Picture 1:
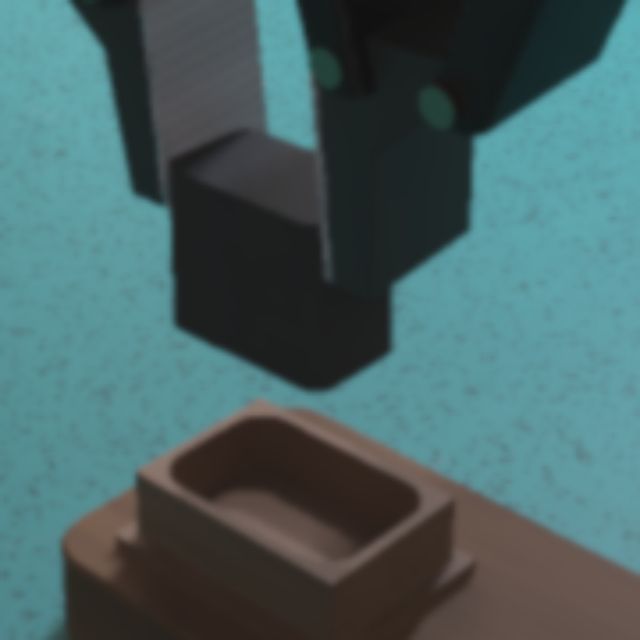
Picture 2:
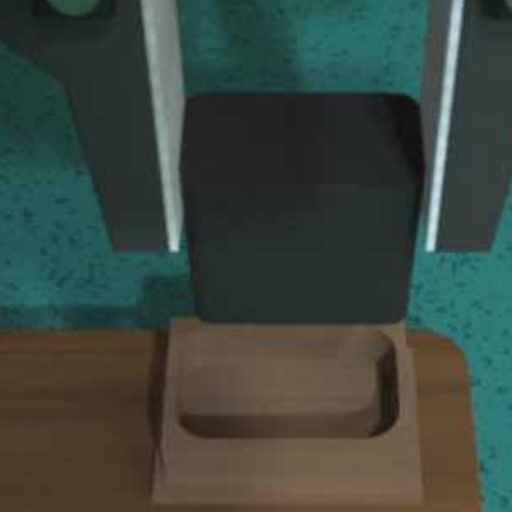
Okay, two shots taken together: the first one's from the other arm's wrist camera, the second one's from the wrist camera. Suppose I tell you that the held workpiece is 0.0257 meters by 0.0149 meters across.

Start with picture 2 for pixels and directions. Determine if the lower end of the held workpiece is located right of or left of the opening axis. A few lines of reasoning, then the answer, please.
Bottom at (300, 278), opening at (287, 379)
Gap along the axis ≈ 20.2 mm
Pushed straight in, it lands at (300, 379)
Its miss has a component of 13.5 px right
Scale that way ≈ 7.3 px/mm
Offset = 13.5 / 7.3 = 1.8 mm
Answer: Right
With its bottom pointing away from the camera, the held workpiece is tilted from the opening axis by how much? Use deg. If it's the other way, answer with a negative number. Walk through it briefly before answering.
If it were straight, the held workpiece would be seen about 43° from end-on
It's seen about 43° from end-on
Its rear end leans 43 - 43 = 0°
Answer: 0
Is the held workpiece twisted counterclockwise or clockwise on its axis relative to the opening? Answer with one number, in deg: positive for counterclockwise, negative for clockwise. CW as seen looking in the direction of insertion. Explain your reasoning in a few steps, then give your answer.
Across its bottom, its midline runs from (195, 277) to (405, 278)
Matched to the opening, that would run from (195, 277) to (405, 278)
So it's rolled about 0°
Answer: 0
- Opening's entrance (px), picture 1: (293, 484)
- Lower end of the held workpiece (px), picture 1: (281, 335)
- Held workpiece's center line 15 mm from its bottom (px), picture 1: (280, 224)
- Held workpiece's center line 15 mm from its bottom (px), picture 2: (301, 184)
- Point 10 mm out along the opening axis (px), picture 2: (286, 332)
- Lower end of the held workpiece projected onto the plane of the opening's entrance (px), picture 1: (282, 478)
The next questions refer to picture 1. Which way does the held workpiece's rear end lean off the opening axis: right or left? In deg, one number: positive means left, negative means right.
0
